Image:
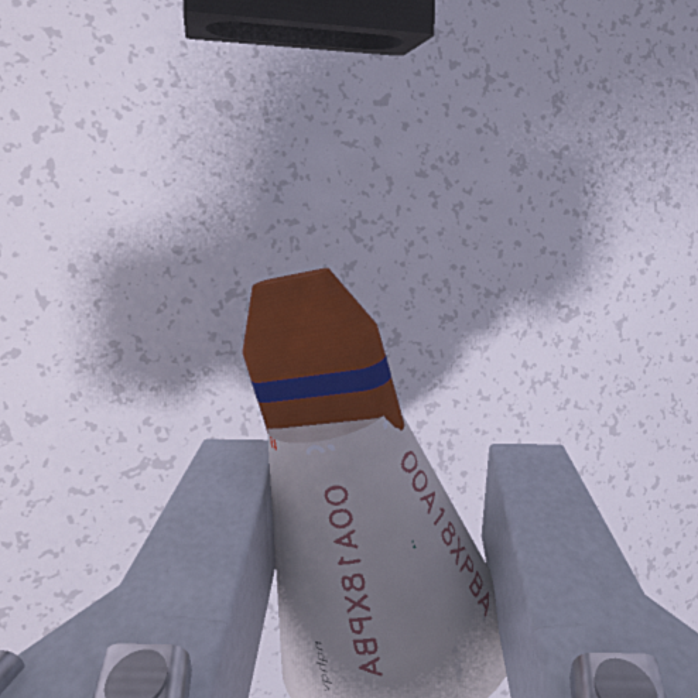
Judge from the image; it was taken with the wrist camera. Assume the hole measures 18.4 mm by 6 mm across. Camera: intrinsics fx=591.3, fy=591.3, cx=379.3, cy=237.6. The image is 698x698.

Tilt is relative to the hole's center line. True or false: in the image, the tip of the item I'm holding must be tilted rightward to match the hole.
True
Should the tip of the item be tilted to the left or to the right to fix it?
The tip should be tilted to the right.
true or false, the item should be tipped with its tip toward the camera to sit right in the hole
false
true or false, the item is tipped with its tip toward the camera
true
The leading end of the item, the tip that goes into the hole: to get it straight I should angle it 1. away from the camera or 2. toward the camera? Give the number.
1
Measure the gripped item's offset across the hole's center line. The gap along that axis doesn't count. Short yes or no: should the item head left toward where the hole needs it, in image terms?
No
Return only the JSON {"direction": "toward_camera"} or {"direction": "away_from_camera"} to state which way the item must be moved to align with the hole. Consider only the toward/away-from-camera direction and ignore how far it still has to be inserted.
{"direction": "toward_camera"}
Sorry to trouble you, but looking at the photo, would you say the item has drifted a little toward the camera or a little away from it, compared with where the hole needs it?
away
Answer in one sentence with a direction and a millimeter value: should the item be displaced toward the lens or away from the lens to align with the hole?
It should be displaced 12.2 mm toward the lens.
